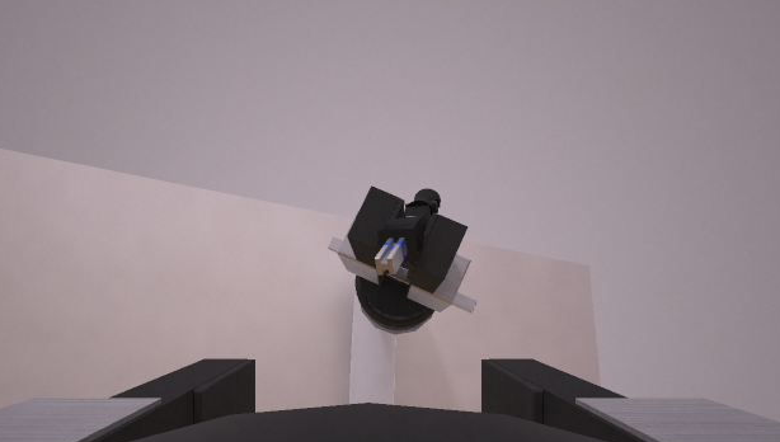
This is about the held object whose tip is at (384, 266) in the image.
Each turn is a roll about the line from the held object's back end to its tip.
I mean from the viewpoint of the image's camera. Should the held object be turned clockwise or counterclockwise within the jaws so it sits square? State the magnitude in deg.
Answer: 28.9 degrees clockwise
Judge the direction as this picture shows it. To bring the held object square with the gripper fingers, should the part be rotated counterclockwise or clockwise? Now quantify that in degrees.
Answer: 28.9 degrees clockwise
